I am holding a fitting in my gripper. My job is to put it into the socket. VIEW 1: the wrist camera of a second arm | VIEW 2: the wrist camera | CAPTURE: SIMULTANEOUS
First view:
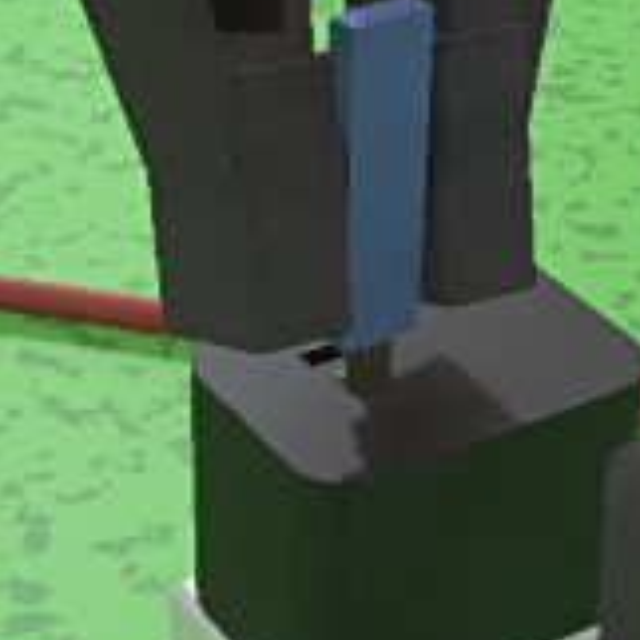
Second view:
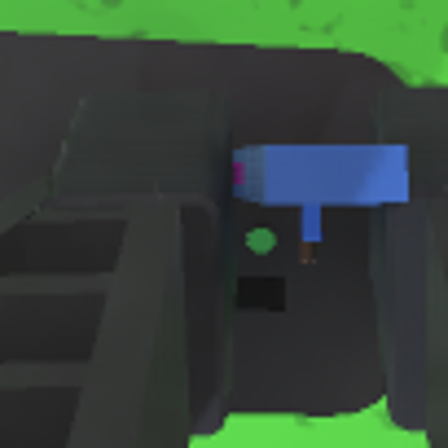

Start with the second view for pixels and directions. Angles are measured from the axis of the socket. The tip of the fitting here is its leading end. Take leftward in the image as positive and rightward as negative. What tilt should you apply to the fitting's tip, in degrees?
2°
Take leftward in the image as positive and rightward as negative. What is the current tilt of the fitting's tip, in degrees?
-2°
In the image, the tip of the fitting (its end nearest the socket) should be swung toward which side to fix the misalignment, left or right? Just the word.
left
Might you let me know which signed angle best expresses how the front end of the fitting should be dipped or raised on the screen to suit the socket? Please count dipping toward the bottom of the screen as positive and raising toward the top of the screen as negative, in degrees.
+2°
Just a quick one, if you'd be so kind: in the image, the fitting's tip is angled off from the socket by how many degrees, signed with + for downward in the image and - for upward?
-2°
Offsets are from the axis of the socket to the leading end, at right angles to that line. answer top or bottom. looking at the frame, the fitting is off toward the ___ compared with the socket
top
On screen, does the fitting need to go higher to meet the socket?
No
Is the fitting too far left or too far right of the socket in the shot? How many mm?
Right, 1 mm
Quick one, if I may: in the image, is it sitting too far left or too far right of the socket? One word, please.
right
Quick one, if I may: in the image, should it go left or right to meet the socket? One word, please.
left
